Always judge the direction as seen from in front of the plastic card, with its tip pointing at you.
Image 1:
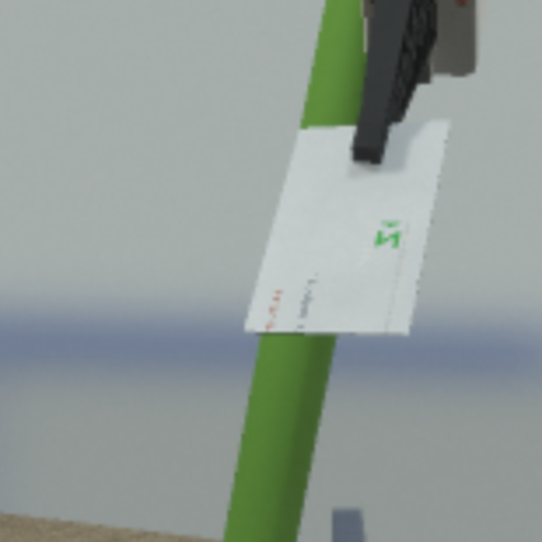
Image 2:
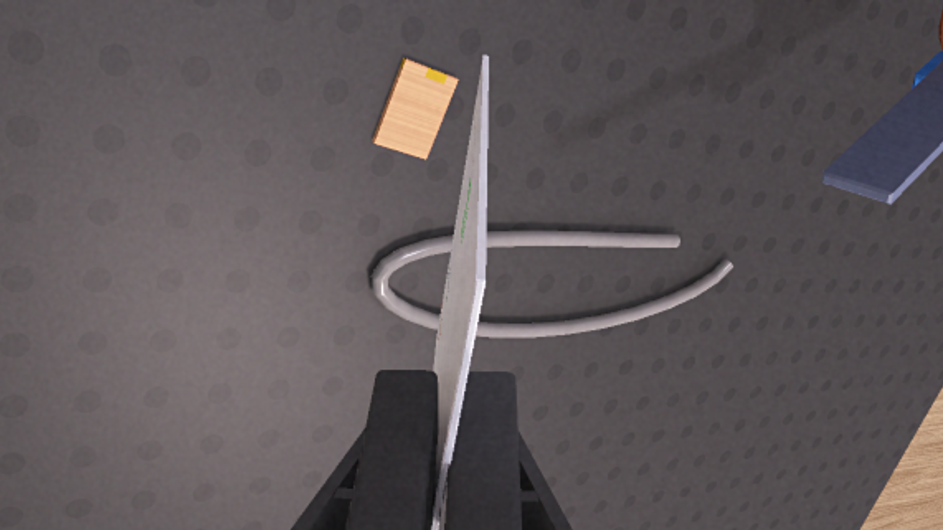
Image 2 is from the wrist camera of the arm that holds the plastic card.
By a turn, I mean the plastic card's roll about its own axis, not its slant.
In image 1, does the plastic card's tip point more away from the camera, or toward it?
toward

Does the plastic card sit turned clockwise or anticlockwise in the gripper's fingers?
anticlockwise

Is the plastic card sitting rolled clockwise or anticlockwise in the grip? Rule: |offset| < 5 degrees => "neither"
anticlockwise
